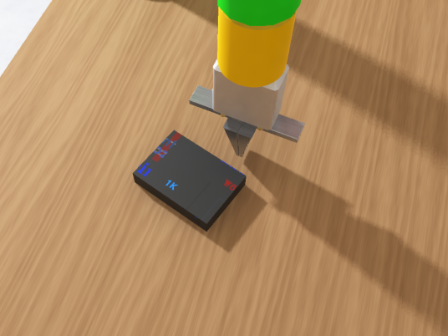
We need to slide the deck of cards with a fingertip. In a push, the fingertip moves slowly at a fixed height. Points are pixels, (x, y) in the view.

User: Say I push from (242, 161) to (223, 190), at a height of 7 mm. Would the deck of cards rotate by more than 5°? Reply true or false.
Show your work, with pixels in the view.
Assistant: In the view, it goes mostly down.
The center of mass is at (189, 179).
The push's line passes right of the center of mass.
Pushing down, right of the center of mass, turns it clockwise.
Answer: true
